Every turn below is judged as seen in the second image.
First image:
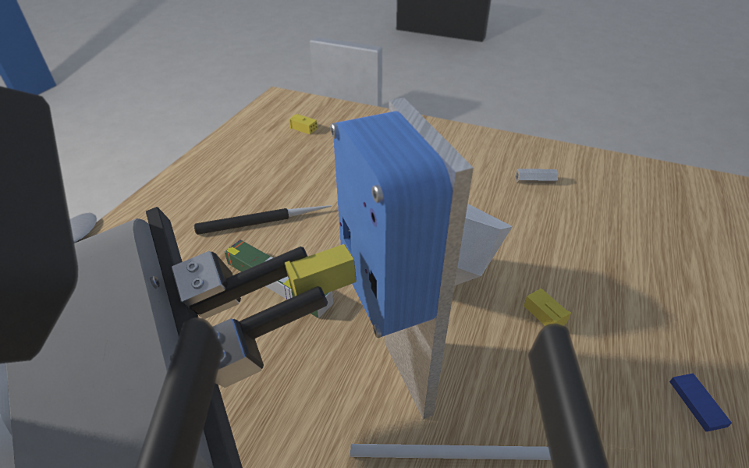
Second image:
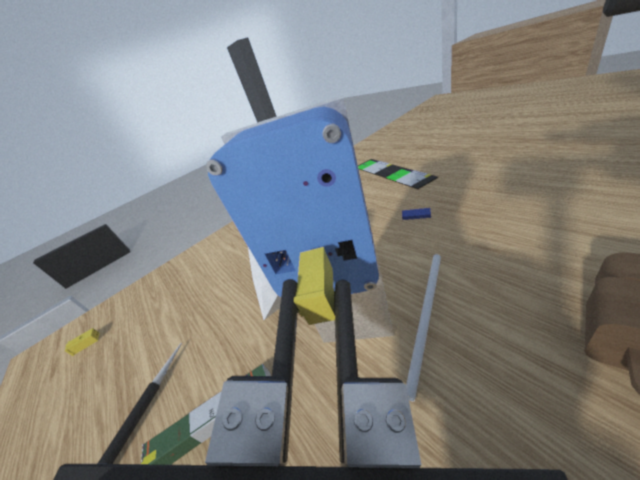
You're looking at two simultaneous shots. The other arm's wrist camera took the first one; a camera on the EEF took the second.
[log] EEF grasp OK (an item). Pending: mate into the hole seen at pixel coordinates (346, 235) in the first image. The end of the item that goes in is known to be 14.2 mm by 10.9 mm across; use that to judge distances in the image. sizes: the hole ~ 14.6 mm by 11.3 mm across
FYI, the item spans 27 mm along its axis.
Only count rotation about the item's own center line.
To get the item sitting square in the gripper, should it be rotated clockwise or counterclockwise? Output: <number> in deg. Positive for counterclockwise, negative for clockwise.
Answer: -19
